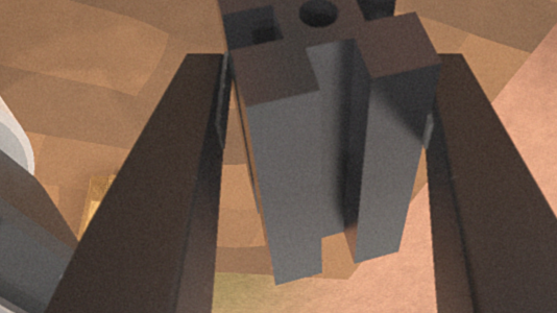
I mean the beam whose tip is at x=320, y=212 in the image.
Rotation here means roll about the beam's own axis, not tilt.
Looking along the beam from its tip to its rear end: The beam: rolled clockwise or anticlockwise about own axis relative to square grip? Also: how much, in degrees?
16 deg clockwise

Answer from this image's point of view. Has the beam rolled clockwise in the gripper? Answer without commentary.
no
